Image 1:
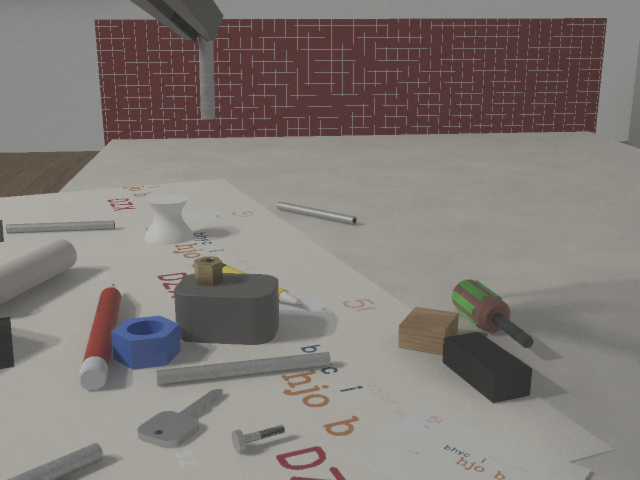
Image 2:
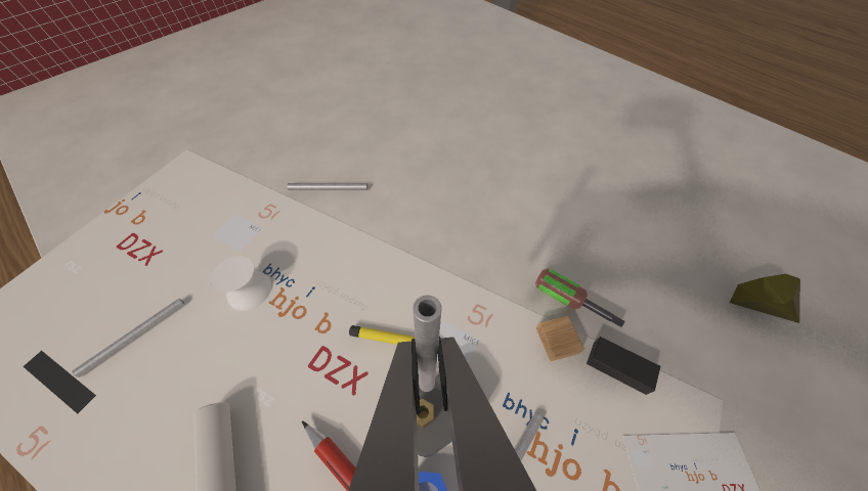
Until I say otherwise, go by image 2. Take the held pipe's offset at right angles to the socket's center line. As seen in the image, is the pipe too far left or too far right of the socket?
Too far right
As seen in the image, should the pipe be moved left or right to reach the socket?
Left
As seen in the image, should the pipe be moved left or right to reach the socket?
Left
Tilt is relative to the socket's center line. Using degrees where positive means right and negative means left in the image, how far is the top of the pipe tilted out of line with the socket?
1.7°
